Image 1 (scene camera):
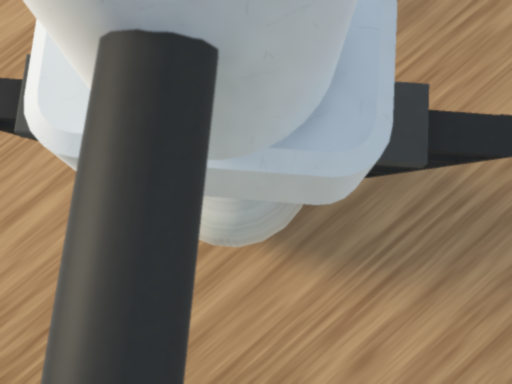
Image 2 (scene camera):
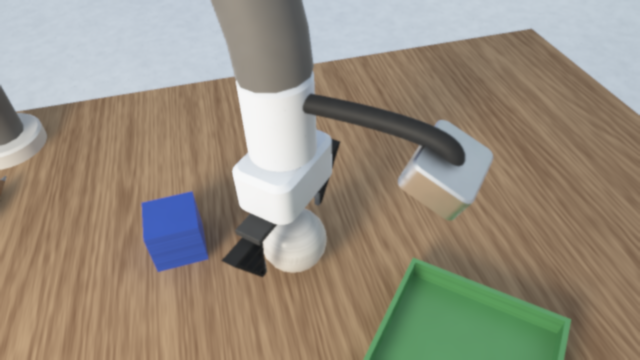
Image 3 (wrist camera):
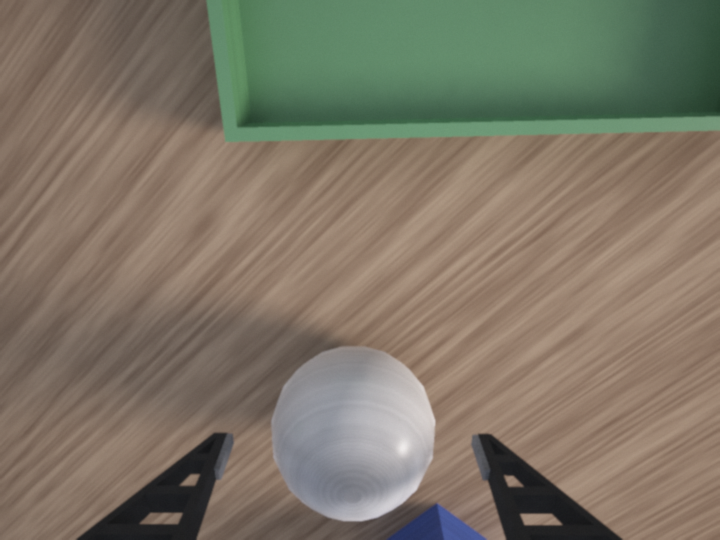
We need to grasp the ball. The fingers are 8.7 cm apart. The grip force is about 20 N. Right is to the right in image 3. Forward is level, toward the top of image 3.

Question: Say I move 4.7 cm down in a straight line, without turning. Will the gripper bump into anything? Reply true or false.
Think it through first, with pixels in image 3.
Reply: Path of the gripper's tip: [352, 438] to [353, 363]
Height above the table: 3.4 cm to -1.4 cm
After 2.9 cm, the body of the gripper hits the ball at [360, 493].
Answer: true
